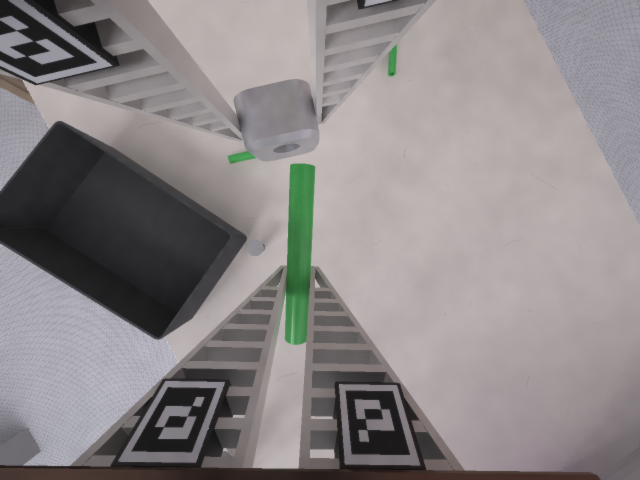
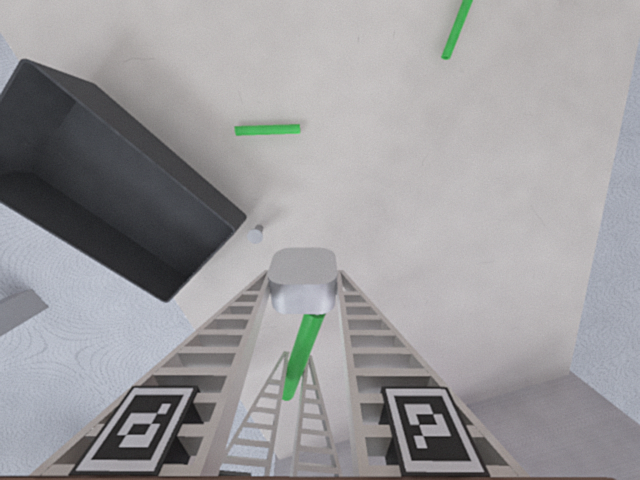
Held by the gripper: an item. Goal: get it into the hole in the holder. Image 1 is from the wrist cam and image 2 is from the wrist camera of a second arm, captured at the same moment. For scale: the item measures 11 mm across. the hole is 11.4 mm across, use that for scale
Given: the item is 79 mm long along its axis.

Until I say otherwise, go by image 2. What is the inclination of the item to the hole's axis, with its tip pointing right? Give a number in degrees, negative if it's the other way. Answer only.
15
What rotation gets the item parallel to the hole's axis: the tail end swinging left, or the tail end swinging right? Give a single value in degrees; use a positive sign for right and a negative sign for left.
15
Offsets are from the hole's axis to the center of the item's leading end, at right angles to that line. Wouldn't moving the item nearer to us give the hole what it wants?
Yes
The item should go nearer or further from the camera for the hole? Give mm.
Nearer, 1.1 mm.
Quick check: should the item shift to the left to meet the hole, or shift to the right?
It should shift to the left.
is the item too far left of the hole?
no
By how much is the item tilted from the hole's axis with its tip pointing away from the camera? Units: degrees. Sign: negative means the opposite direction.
1
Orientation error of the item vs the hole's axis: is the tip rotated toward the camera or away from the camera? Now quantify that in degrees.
Away, 1 degree
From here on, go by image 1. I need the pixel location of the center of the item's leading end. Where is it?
[302, 166]
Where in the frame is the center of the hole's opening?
[286, 148]
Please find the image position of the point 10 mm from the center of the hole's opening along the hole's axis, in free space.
[292, 172]
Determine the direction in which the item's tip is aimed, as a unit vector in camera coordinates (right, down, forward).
[0.05, -0.99, -0.11]
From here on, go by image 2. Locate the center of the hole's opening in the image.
[305, 300]
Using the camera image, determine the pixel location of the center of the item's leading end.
[316, 309]
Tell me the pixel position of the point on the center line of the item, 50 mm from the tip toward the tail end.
[295, 366]
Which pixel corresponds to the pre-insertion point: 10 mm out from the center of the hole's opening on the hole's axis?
[306, 314]
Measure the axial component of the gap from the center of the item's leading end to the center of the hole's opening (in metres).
0.0082 m
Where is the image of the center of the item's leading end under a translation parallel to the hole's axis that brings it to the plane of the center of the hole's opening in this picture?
[315, 298]
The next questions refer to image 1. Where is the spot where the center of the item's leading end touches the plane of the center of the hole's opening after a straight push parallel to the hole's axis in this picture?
[298, 146]
